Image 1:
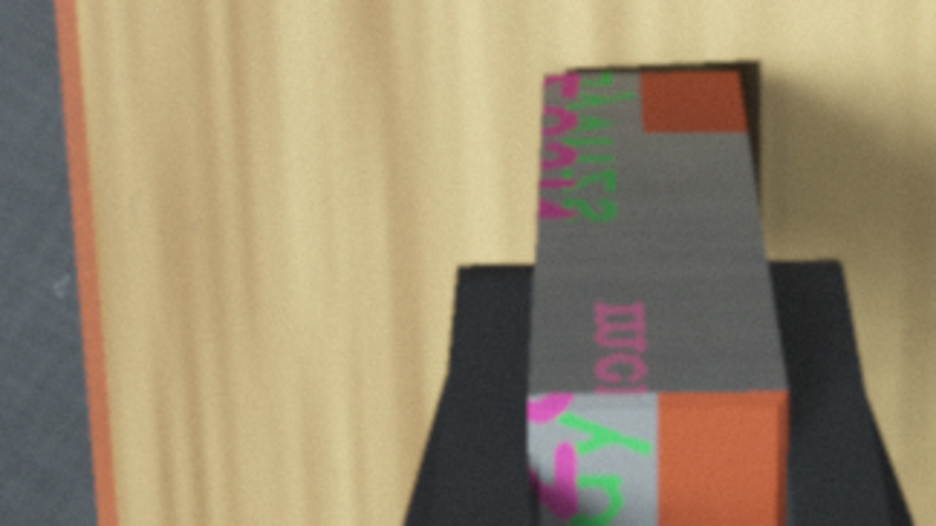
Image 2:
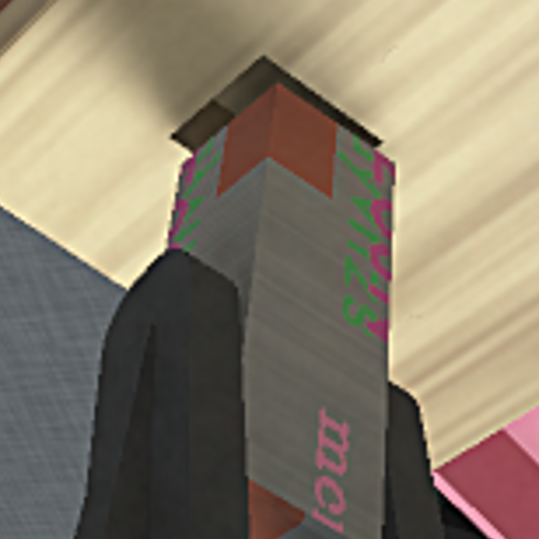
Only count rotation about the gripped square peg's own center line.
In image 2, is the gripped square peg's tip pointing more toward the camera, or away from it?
away

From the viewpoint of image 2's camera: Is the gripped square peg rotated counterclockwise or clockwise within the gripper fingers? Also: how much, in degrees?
0°

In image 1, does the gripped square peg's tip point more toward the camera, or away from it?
away
